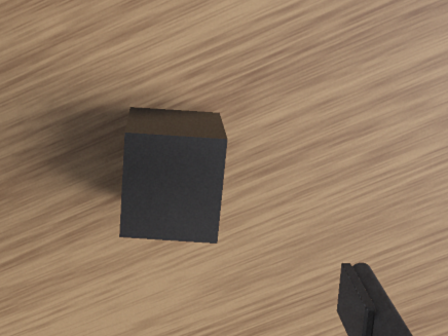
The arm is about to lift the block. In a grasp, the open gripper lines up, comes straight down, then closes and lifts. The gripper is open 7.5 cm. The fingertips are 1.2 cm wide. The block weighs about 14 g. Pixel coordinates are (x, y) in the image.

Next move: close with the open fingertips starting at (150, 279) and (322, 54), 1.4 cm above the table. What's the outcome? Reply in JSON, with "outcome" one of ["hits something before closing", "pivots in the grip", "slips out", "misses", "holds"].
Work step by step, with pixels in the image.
Way in: clear.
The fingers overlap it by 0.8 cm from their tips.
They meet a corner or a slope.
That's too steep for friction to hold.
Answer: {"outcome": "slips out"}
